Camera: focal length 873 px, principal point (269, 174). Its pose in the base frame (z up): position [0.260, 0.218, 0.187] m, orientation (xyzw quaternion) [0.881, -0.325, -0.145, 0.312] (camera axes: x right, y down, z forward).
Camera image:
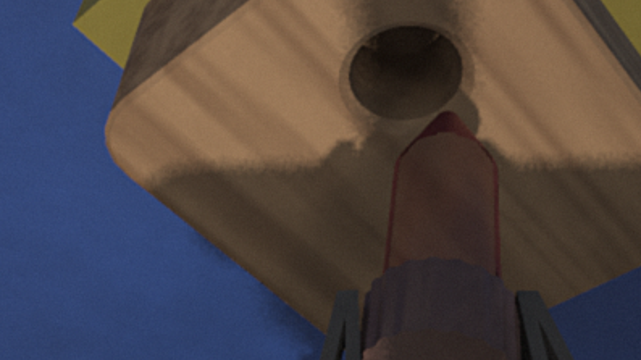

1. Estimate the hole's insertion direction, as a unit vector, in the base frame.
[0.00, 0.00, -1.00]
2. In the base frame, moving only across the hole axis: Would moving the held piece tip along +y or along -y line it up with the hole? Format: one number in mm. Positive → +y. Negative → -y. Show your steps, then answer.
Move right ≈ -5.5 mm, along [0.88, -0.47, 0.00]
Move to the far side ≈ -4.4 mm, along [-0.47, -0.88, 0.00]
y: -5.5 × -0.47 + -4.4 × -0.88 = 6.5 mm
So: 6.5
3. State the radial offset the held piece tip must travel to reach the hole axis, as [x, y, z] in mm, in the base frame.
[-2.8, 6.5, 0.0]
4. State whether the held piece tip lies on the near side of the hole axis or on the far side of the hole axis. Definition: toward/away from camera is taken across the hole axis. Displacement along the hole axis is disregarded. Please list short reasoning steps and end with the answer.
Tip at (447, 120), hole at (406, 80)
Gap along the axis ≈ 6.4 mm
Pushed straight in, it lands at (443, 97)
Its miss has a component of 22.1 px to the far side
Scale that way ≈ 5.01 px/mm
Offset = 22.1 / 5.01 = 4.4 mm
So: far side
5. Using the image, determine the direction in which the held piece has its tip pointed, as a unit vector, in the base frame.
[0.10, -0.08, -0.99]
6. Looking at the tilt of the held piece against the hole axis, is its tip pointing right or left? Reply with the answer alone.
right
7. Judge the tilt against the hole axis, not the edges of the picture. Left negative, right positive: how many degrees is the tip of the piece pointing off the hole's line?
7°
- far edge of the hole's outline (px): (413, 125)
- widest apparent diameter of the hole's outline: 115 px
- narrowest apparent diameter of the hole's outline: 94 px
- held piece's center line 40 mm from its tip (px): (439, 310)
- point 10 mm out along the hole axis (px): (410, 117)
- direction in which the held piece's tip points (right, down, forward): [0.18, -0.64, 0.75]
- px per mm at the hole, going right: 6.2
